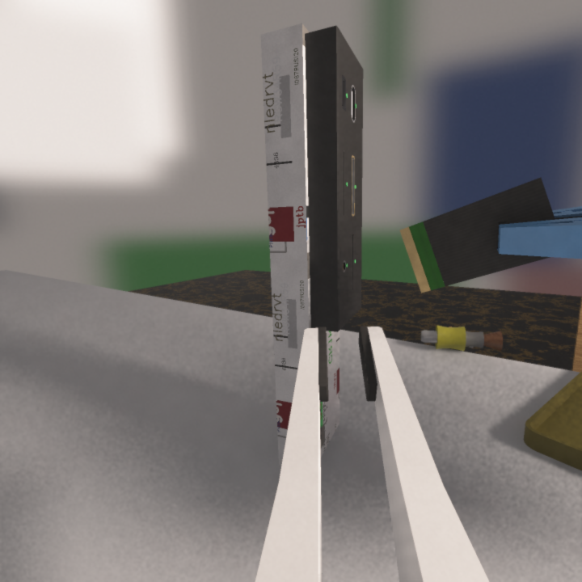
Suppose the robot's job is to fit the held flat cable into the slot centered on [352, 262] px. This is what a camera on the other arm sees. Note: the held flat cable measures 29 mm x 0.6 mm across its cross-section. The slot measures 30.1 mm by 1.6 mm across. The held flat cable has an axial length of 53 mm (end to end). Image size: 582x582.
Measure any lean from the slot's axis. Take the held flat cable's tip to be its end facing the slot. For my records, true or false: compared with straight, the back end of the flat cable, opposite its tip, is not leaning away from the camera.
True
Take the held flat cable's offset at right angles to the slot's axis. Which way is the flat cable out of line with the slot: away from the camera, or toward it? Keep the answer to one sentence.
It is out of line toward the camera.
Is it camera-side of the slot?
Yes.
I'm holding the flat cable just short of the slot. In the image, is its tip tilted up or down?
Down
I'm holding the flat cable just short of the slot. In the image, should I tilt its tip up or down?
Up
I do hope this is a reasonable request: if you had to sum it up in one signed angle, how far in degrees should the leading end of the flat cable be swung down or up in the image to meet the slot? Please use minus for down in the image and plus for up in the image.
+20°
